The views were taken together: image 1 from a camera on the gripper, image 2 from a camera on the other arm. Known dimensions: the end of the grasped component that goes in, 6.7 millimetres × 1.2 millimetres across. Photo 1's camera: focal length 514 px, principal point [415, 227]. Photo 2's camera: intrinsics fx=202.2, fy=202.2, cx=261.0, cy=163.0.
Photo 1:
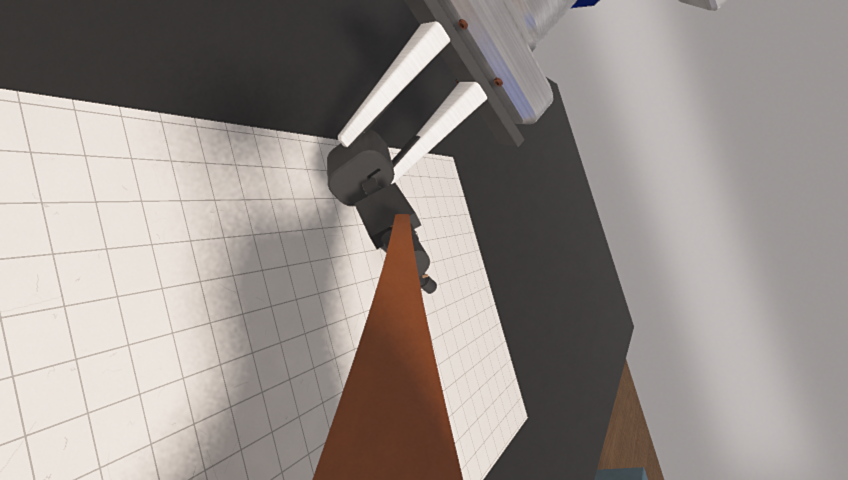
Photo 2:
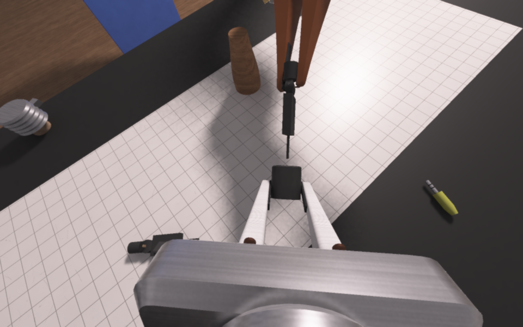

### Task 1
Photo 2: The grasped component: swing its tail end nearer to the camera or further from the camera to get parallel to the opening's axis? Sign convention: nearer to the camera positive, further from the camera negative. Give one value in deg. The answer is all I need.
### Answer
-10

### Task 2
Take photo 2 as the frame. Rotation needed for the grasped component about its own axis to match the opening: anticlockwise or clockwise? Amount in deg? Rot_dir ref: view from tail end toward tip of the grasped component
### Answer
13 degrees anticlockwise

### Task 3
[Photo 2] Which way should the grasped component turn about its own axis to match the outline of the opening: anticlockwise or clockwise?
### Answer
Anticlockwise

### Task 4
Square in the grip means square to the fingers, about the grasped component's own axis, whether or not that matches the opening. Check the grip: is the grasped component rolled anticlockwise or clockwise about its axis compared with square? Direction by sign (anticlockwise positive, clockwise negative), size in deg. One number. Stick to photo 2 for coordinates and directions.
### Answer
+22

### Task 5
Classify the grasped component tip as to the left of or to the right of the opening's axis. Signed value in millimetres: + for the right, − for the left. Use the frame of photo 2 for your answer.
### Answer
+1.2

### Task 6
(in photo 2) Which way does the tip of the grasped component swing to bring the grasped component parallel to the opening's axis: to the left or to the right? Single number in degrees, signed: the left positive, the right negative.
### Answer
0

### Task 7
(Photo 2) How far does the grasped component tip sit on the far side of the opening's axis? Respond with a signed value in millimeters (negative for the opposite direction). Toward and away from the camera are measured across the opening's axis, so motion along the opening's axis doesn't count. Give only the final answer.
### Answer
+2.8

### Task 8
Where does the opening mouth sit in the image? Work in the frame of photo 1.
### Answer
[373, 173]

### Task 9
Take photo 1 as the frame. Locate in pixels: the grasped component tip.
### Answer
[368, 181]

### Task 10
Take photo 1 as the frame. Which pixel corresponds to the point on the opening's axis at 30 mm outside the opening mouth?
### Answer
[380, 209]

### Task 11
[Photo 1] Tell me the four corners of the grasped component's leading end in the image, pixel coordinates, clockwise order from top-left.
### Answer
[361, 184], [374, 177], [375, 179], [362, 186]

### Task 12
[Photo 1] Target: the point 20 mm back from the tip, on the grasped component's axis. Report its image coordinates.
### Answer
[379, 201]

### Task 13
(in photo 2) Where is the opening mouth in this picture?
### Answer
[285, 166]

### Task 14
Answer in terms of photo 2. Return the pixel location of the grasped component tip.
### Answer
[287, 158]

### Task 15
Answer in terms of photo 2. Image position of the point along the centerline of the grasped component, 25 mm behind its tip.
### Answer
[288, 125]

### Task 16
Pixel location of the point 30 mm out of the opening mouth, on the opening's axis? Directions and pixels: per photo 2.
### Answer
[287, 126]

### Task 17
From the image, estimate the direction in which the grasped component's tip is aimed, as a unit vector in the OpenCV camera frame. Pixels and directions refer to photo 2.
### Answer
[-0.03, 1.00, 0.09]

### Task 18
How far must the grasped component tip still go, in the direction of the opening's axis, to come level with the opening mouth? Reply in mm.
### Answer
6.0 mm

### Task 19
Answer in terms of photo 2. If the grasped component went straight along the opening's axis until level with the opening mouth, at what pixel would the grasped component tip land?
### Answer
[287, 166]

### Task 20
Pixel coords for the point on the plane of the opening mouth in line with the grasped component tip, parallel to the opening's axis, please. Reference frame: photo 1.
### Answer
[367, 175]

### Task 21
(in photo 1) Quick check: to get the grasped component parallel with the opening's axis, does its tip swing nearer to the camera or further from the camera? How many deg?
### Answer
4 degrees nearer

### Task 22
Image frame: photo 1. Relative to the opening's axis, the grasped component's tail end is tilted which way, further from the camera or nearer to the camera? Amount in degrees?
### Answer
4 degrees nearer

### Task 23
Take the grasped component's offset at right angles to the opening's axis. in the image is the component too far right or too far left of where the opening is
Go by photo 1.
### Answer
too far left

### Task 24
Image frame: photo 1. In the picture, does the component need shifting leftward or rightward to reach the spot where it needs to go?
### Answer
It needs shifting rightward.
